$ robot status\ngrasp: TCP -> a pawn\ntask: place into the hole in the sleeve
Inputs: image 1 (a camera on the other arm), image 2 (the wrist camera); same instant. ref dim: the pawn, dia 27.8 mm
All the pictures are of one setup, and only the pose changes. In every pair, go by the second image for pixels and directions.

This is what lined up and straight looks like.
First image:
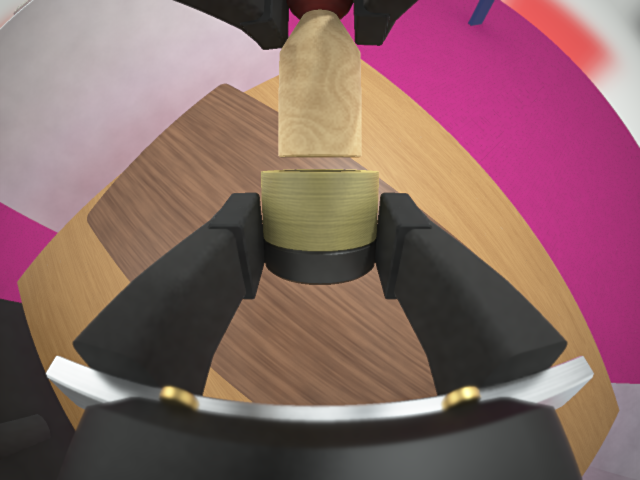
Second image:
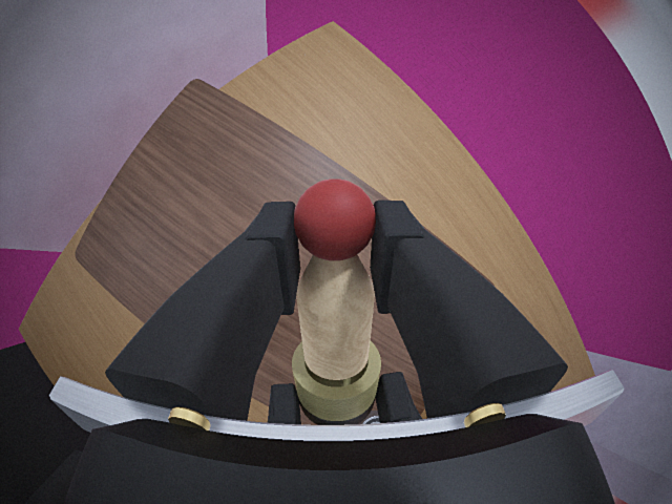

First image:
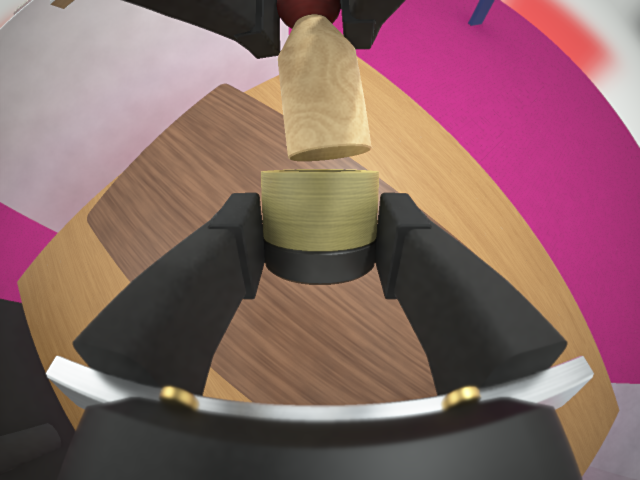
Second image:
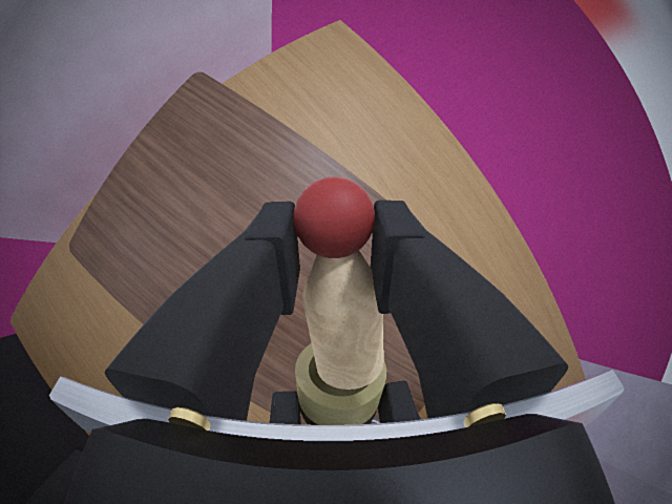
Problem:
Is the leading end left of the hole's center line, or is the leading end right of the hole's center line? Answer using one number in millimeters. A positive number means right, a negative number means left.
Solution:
+4
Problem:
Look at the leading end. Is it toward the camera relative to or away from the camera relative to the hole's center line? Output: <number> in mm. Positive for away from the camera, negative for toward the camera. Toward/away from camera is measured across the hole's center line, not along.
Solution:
-1
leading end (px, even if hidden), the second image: (350, 364)
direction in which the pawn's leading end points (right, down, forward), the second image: [0.10, 0.90, 0.42]

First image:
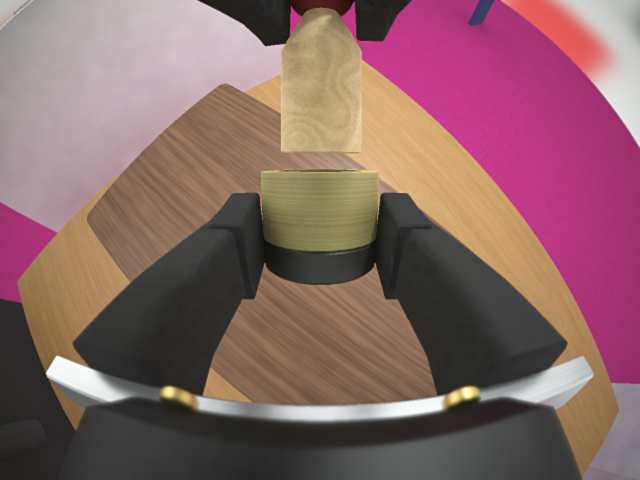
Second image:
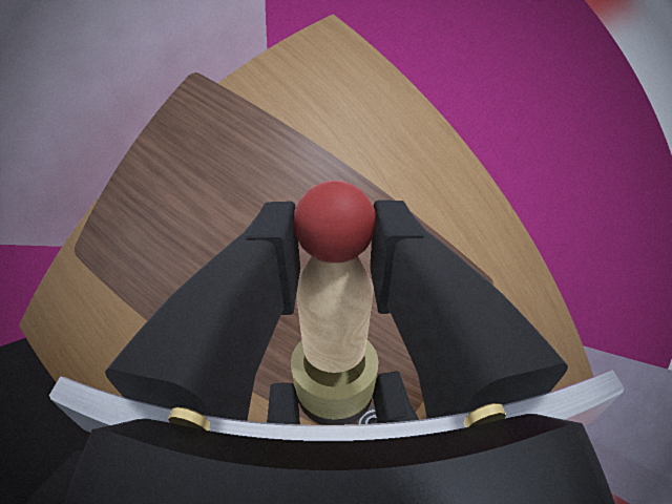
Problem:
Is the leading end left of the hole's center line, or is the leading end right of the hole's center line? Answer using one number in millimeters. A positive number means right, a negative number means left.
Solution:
0
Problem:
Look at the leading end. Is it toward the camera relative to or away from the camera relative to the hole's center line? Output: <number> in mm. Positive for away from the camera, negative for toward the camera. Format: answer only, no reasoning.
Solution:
+3
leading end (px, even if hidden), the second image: (334, 346)
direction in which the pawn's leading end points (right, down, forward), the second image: [0.00, 0.81, 0.59]
